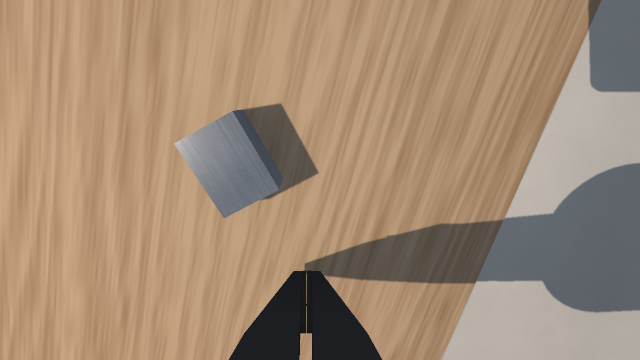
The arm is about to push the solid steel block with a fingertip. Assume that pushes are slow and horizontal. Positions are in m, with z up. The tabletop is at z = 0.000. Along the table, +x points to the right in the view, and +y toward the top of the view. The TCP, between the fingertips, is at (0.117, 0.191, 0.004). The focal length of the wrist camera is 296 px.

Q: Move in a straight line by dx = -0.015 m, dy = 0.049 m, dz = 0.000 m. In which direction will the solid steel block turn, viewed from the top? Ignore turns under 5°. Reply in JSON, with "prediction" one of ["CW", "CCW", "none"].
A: {"prediction": "CCW"}

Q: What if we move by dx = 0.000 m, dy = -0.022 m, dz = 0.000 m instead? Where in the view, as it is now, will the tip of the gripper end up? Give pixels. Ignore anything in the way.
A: (307, 312)

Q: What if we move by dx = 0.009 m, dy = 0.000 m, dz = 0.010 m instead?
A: (325, 286)
